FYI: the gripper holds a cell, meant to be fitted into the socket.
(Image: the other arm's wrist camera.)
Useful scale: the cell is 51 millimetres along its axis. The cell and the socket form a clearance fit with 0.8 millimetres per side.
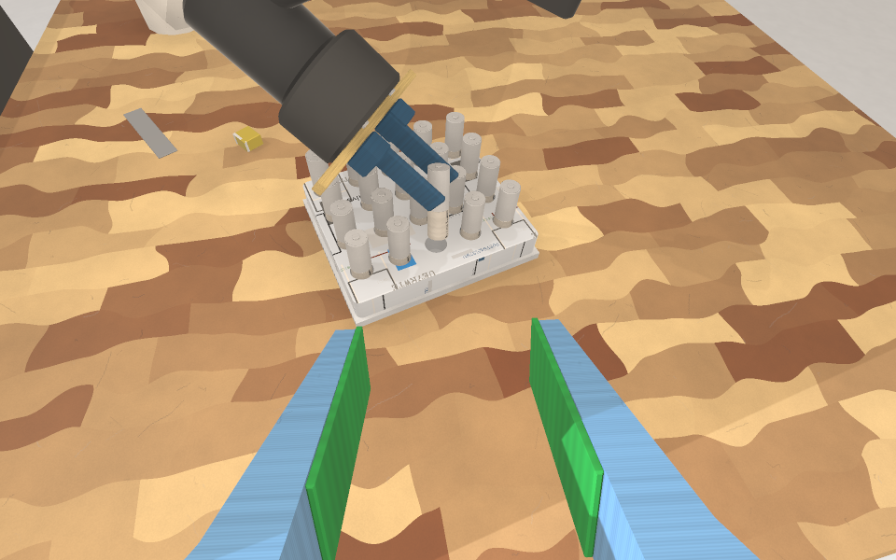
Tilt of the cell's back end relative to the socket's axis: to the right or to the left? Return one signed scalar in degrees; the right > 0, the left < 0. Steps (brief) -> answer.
Tip at (437, 235)
50 mm back along its center line: (438, 166)
If it were straight, that would be at (440, 181)
The difference has a component of 2.7 px to the left
At about 1.63 px/mm, that's 2.7 / 1.63 = 1.7 mm
Its back end leans asin(1.7 / 50) = 2° that way, so its tip points to the right
So: -2
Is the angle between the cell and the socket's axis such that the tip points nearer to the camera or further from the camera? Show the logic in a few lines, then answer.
If it were straight, the cell would be seen about 40° from end-on
It's seen about 59° from end-on
Its back end leans 59 - 40 = 19° further from the camera, so its tip points nearer to the camera
So: nearer
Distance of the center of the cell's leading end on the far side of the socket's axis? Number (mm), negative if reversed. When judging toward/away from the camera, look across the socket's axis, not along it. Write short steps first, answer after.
Tip at (437, 235), socket at (436, 243)
Gap along the axis ≈ 9.6 mm
Pushed straight in, it lands at (437, 244)
Its miss has a component of 0.4 px nearer to the camera
Scale that way ≈ 1.1 px/mm
Offset = 0.4 / 1.1 = 0.4 mm
So: -0.4
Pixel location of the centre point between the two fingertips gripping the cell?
(444, 193)
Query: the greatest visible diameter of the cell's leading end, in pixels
21 px
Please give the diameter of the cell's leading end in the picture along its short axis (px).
10 px
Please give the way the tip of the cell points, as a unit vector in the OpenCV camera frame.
[-0.02, 0.81, 0.58]
